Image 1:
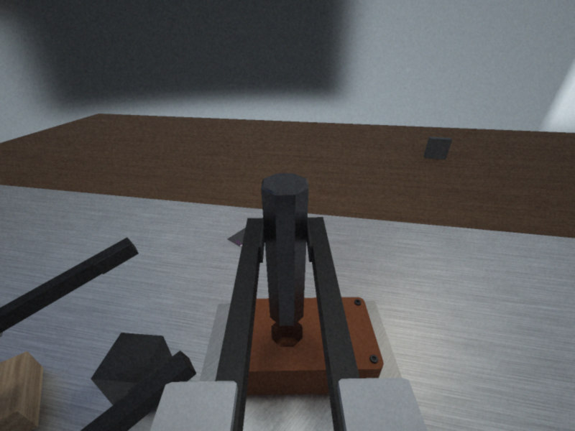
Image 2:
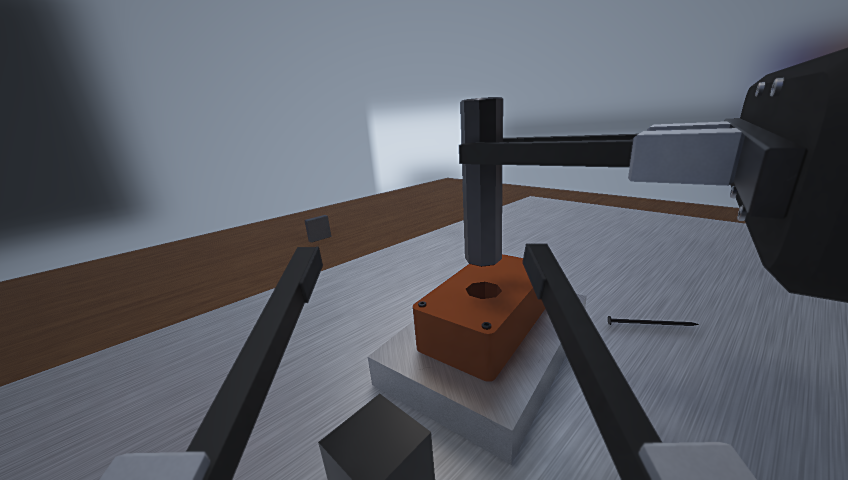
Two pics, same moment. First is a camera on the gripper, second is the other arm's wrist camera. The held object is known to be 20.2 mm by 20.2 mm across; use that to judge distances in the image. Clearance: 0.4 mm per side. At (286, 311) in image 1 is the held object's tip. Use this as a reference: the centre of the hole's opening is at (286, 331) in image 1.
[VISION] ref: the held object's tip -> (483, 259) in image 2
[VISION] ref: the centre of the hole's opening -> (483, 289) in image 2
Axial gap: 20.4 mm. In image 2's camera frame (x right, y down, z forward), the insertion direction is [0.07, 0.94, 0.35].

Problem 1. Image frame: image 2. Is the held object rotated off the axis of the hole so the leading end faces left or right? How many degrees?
0 degrees
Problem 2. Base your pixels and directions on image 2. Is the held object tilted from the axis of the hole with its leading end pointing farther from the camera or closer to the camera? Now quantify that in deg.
0 degrees
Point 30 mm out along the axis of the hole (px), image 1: (286, 302)
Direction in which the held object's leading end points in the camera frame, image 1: [0.01, 0.83, 0.55]
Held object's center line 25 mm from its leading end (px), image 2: (482, 219)
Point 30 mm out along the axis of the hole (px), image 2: (483, 244)
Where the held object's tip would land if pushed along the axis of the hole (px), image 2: (483, 289)
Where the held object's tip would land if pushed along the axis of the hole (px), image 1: (286, 331)
